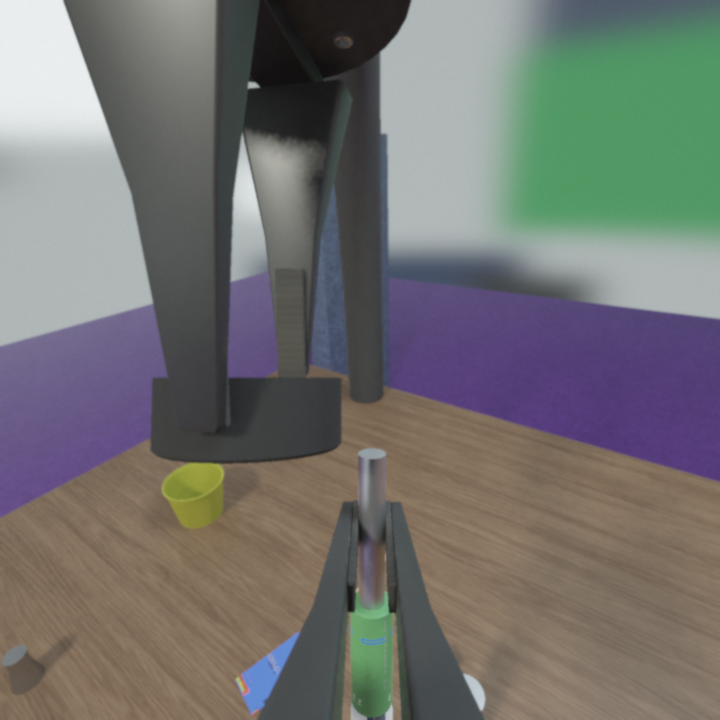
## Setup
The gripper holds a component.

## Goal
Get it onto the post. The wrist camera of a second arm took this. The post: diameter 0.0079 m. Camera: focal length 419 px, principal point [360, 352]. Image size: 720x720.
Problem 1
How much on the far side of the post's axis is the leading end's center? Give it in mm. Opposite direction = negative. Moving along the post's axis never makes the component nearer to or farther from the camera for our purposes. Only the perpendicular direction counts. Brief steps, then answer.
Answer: Leading end at [251, 445], post at [372, 453]
Gap along the axis ≈ 6.9 mm
Pushed straight on, it lands at [252, 472]
Its miss has a component of 12.7 px closer to the camera
Scale that way ≈ 1.47 px/mm
Offset = 12.7 / 1.47 = 8.6 mm
=> -8.6
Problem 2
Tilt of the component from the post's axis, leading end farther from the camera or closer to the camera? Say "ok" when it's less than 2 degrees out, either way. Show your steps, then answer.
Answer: If it were straight, the component would be seen about 70° from end-on
It's seen about 81° from end-on
Its back end leans 81 - 70 = 11° farther from the camera, so its leading end points closer to the camera
=> Closer
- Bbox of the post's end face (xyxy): [358, 448, 385, 458]
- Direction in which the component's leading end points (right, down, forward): [0.00, 1.00, -0.06]
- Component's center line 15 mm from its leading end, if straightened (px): [248, 387]
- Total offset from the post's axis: 33.2 mm
